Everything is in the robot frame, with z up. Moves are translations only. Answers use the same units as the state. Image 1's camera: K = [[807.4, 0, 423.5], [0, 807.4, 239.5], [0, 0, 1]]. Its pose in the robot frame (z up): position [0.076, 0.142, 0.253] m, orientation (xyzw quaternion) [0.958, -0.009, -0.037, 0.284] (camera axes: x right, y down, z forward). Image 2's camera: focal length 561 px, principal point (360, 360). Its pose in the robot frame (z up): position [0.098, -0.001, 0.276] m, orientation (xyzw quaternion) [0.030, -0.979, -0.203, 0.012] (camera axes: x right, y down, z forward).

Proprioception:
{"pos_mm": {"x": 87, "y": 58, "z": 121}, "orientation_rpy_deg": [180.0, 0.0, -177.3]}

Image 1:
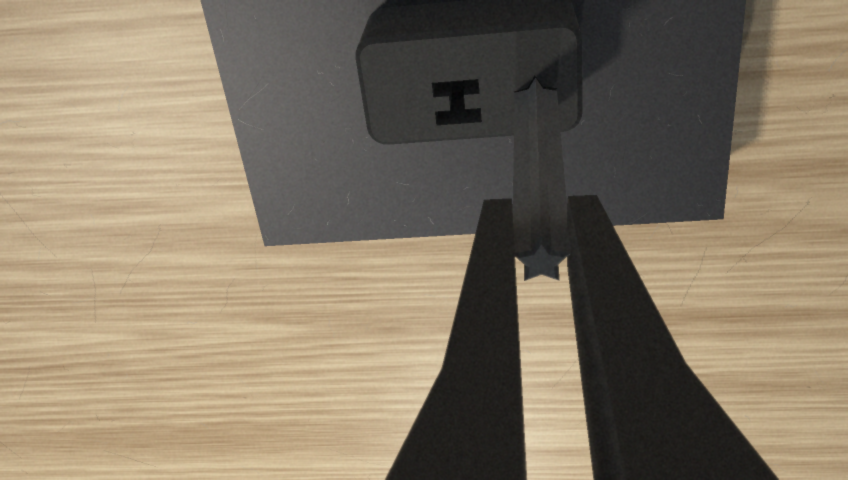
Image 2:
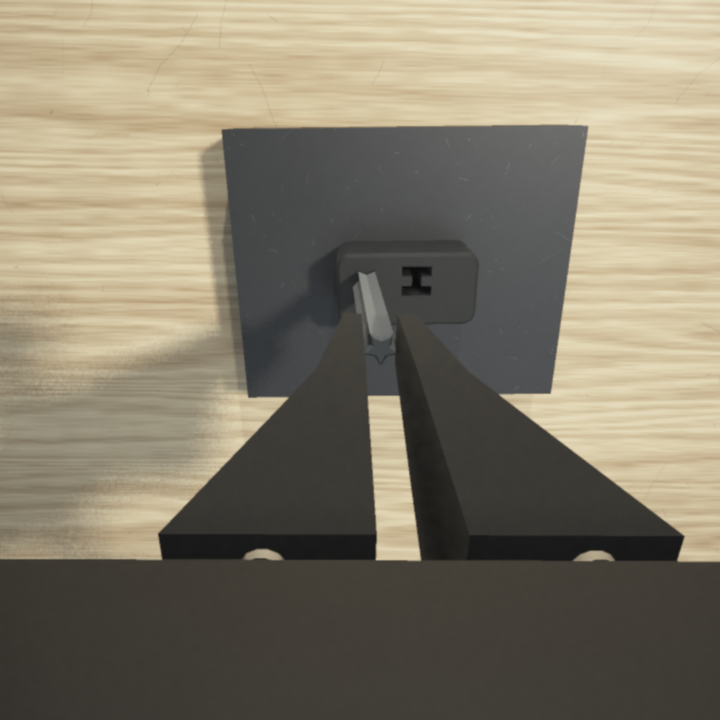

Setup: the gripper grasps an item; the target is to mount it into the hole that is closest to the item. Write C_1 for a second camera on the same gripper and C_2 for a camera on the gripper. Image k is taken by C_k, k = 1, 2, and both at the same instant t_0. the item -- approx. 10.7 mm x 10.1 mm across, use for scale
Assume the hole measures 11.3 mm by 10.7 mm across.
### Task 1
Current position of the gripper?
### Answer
{"x": 87, "y": 58, "z": 121}
